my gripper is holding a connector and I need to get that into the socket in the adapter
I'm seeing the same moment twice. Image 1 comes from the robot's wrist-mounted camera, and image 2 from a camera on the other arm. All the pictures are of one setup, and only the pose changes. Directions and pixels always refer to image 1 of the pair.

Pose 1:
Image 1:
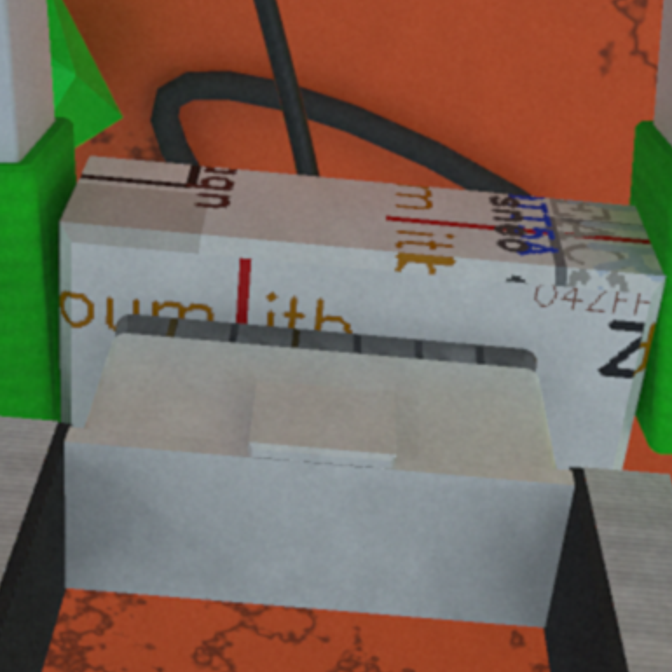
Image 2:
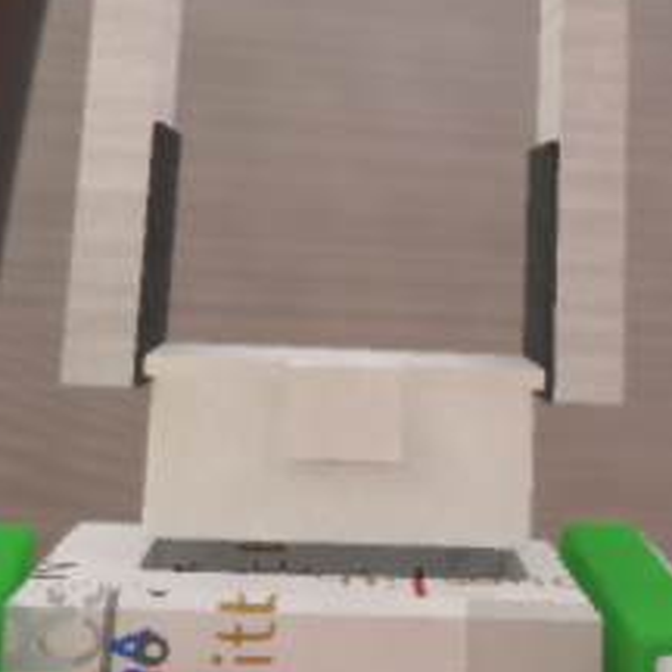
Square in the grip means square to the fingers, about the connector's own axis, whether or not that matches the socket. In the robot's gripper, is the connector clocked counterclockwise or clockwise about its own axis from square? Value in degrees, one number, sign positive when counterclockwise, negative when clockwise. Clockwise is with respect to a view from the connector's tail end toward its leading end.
0.0
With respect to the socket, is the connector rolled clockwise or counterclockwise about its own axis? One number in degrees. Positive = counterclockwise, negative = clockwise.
0.0
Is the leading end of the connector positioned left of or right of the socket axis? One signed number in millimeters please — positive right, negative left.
0.0
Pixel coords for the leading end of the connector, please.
(320, 415)
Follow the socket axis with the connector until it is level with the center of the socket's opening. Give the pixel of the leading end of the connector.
(322, 397)

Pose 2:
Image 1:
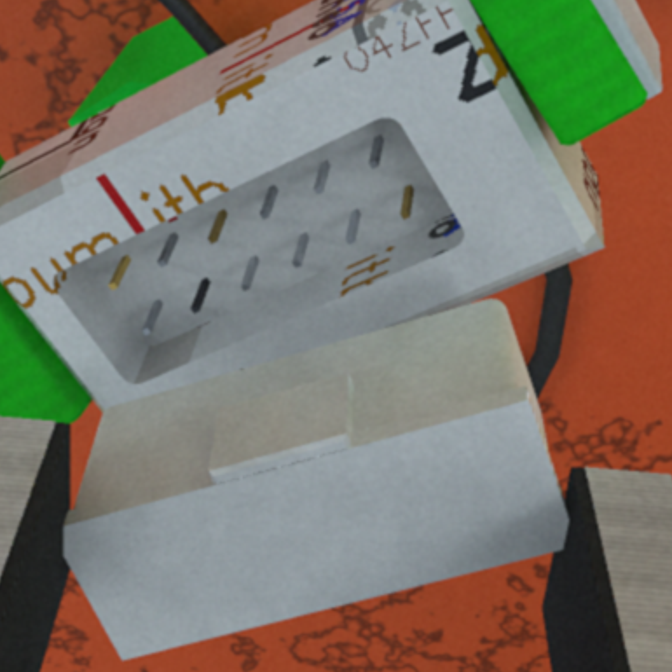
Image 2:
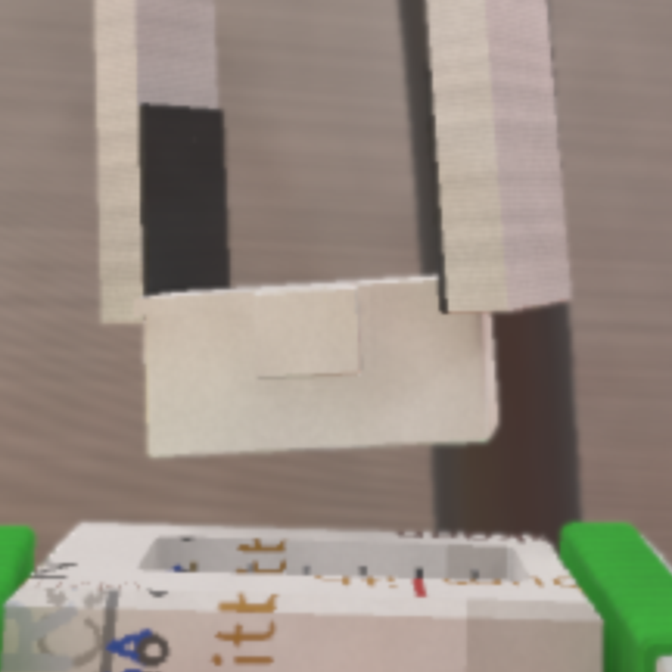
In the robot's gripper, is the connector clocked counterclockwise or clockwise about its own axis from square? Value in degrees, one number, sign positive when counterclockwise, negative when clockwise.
24.3
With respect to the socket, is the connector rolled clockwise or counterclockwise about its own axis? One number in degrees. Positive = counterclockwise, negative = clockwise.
-10.9
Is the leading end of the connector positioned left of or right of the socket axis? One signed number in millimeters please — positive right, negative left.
10.1
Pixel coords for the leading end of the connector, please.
(320, 415)
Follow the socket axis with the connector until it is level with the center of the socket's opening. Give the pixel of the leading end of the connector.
(333, 355)

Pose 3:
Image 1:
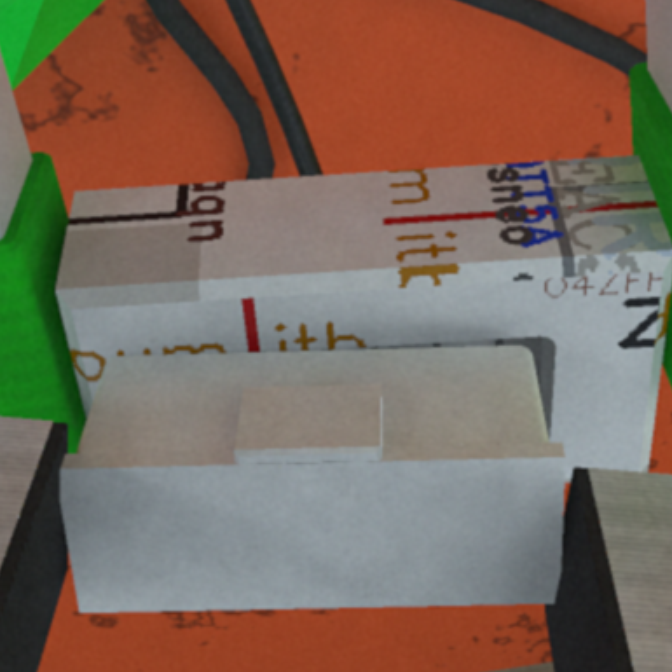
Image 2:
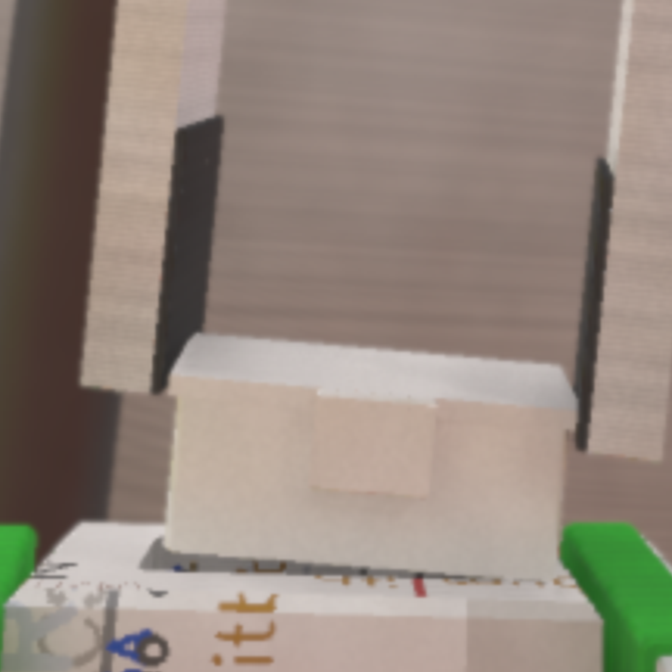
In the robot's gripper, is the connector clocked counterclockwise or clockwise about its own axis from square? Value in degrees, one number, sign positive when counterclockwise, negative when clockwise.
7.7
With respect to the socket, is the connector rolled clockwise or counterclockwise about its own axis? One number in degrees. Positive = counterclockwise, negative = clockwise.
-0.6
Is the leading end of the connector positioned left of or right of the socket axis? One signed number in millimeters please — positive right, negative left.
-2.5
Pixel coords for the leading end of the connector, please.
(320, 415)
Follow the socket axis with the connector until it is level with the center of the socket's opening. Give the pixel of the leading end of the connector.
(320, 397)

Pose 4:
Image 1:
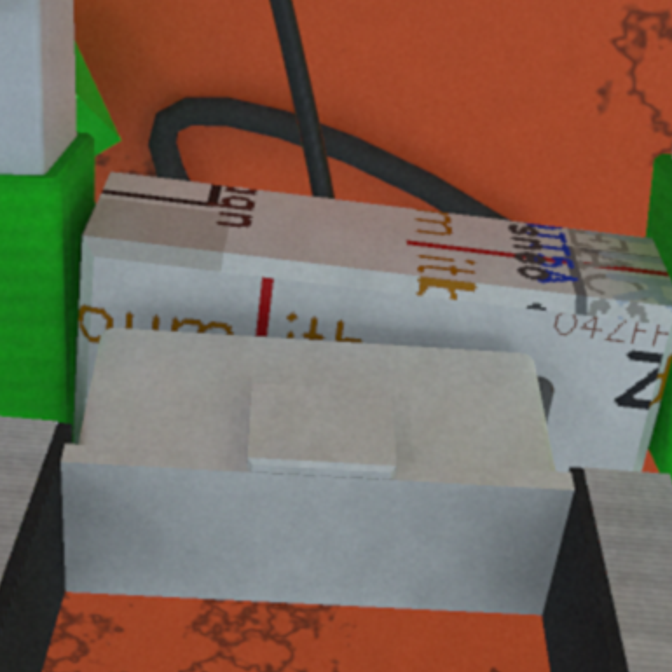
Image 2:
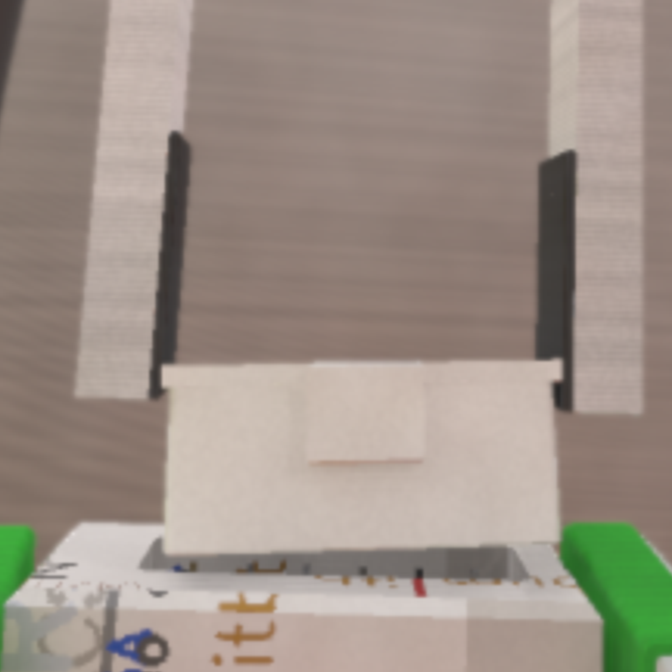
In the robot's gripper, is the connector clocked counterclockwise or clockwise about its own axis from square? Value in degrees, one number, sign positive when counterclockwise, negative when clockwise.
-0.2
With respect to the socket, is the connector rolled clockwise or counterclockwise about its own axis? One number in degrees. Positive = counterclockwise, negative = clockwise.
2.0
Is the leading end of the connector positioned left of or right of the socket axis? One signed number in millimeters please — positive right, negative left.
-2.3
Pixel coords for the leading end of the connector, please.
(314, 399)
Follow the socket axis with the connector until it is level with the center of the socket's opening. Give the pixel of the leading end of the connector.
(315, 387)

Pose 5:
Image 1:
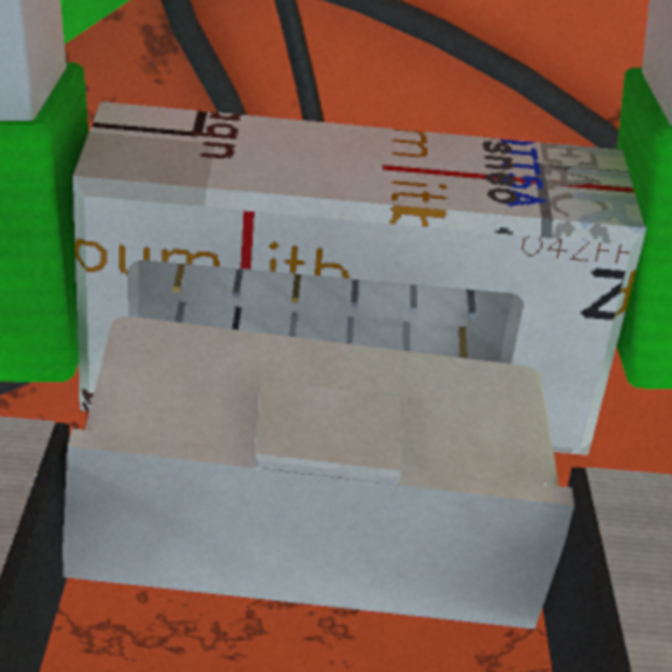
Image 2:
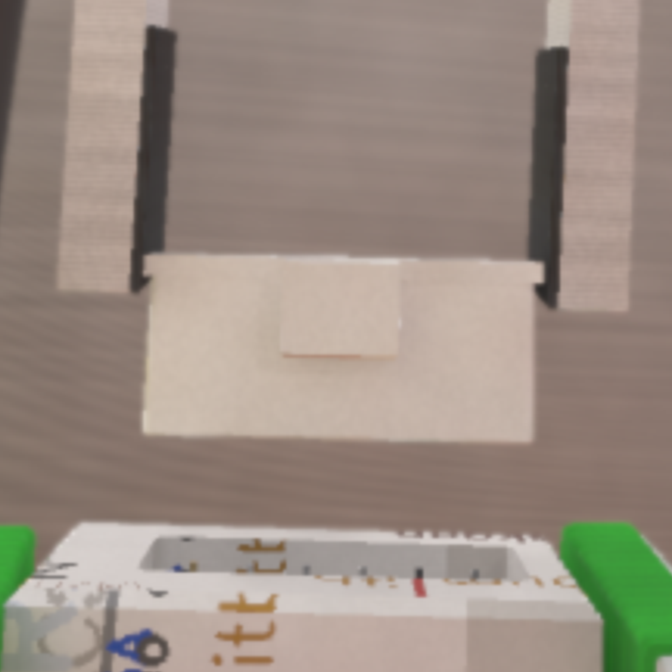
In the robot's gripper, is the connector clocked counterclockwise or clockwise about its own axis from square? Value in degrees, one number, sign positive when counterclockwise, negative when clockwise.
-3.6
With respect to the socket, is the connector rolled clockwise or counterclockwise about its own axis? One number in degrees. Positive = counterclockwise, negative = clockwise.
-3.6
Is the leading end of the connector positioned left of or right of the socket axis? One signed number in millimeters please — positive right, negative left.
0.2
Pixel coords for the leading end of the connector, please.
(319, 400)
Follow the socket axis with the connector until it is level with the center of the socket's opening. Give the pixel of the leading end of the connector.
(325, 313)
